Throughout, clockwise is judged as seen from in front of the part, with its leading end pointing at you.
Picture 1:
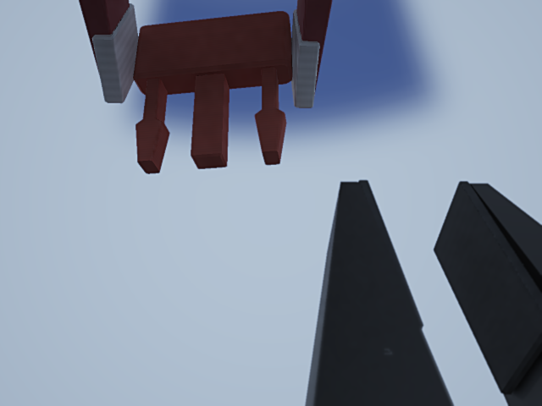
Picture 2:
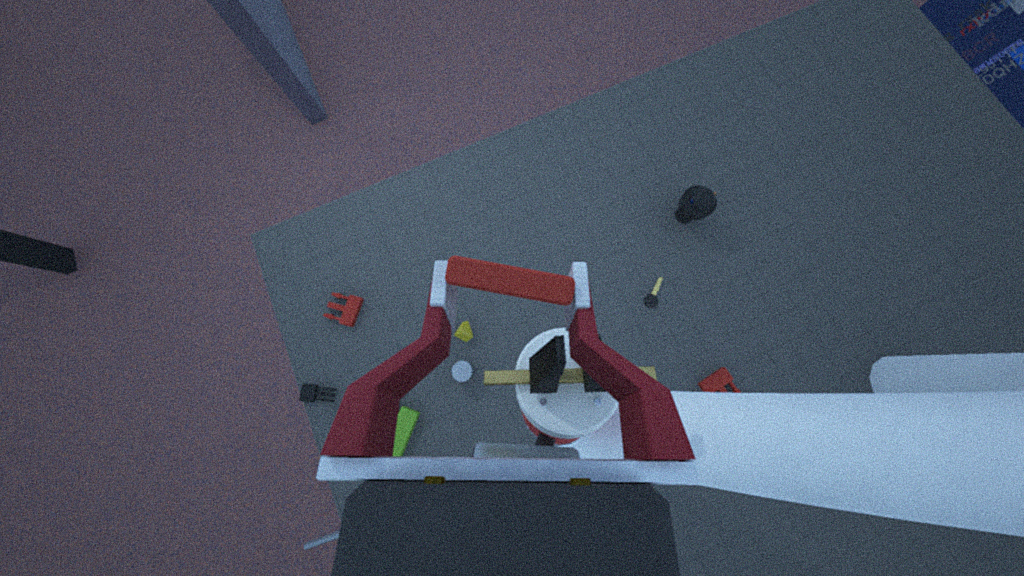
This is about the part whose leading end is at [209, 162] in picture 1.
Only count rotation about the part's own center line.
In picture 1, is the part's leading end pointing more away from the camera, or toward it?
Toward

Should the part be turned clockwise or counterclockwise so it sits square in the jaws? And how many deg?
Clockwise, 9.7°
